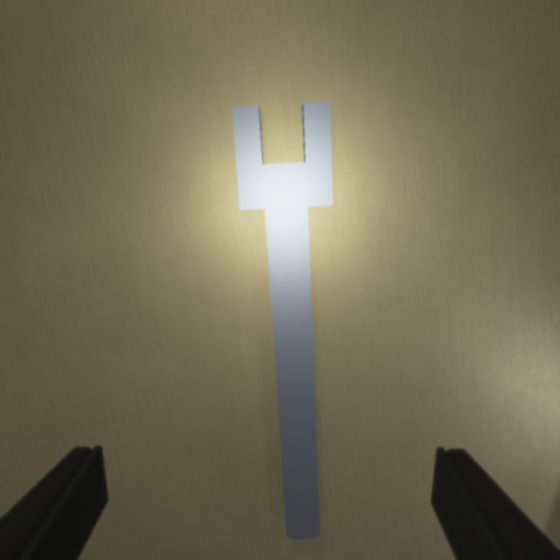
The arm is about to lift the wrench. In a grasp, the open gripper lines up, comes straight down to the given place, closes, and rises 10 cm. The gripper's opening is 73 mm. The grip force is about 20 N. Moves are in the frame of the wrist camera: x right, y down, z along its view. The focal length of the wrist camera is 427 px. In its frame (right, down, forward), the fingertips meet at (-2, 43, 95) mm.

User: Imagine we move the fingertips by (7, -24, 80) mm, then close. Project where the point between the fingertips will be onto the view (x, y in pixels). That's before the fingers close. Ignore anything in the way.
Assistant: (291, 327)

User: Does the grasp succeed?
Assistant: Yes.

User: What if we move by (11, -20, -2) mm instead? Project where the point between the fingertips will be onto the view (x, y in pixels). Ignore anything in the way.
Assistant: (320, 388)

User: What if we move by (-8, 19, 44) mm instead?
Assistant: (248, 469)

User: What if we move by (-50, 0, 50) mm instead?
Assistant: (127, 405)

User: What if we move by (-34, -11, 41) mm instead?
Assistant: (167, 382)

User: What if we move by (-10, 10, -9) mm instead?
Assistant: (218, 543)

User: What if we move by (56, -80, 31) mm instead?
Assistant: (459, 157)

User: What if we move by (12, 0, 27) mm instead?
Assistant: (312, 431)
